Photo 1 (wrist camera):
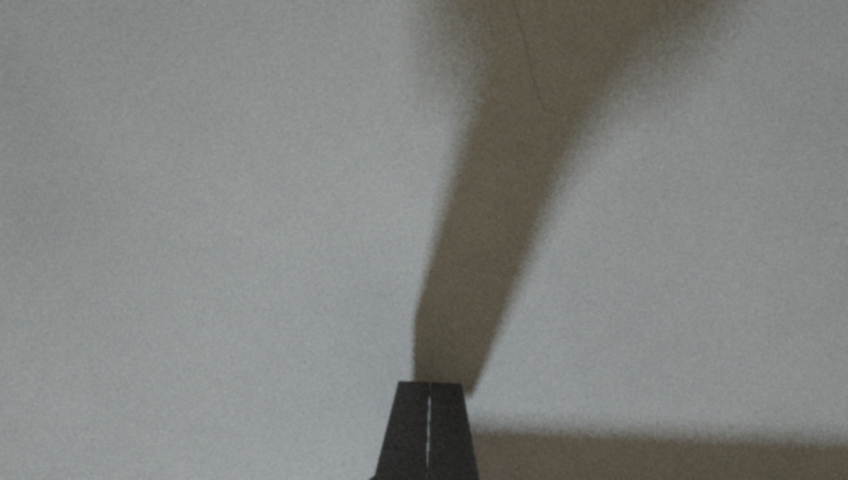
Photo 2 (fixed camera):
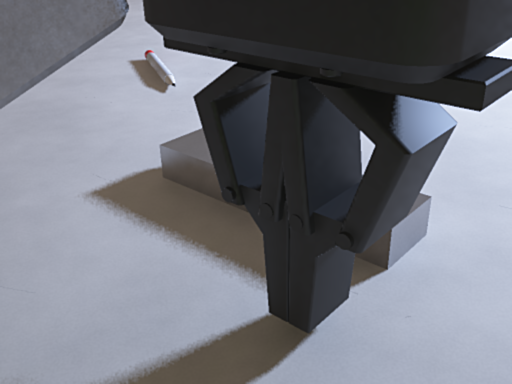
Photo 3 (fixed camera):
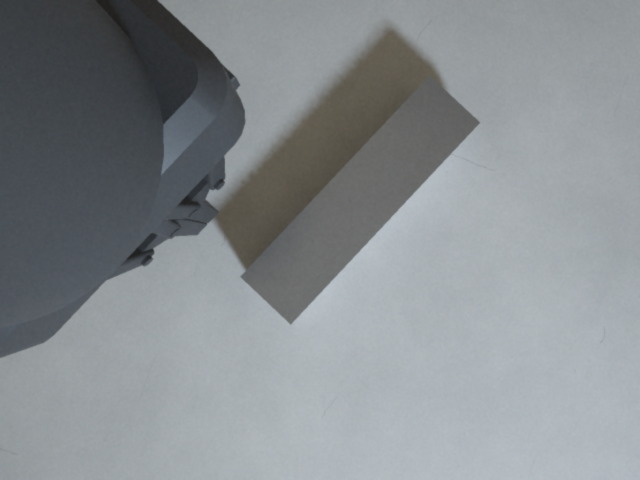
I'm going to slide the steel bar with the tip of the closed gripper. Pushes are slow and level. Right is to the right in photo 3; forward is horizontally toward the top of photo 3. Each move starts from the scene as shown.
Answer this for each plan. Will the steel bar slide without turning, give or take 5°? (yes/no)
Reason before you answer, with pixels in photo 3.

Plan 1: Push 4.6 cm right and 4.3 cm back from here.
Center of mass: (358, 201)
Path: (191, 208) to (285, 296)
Looking along the push, its line passes 5.8 cm right of the center of mass.
Pushing on the right turns it counterclockwise.
Answer: no

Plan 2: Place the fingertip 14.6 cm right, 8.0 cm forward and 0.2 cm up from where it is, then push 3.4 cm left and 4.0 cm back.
Center of mass: (358, 201)
Path: (492, 43) to (423, 125)
The line of the push goes through the center of mass.
That leaves almost no lever to turn it.
Answer: yes

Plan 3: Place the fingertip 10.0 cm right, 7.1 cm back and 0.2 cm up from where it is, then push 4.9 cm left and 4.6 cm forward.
Center of mass: (358, 201)
Path: (398, 356) to (294, 258)
Looking along the push, its line passes 4.1 cm left of the center of mass.
Pushing on the left turns it clockwise.
Answer: no

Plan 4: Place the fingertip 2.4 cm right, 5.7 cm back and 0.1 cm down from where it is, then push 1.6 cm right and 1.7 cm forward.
Center of mass: (358, 201)
Path: (240, 324) to (274, 288)
Looking along the push, its line passes 0.1 cm left of the center of mass.
That leaves almost no lever to turn it.
Answer: yes

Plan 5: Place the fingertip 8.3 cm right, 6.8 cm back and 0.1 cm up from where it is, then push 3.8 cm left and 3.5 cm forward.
Center of mass: (358, 201)
Path: (362, 348) to (284, 274)
Looking along the push, its line passes 5.0 cm left of the center of mass.
Pushing on the left turns it clockwise.
Answer: no
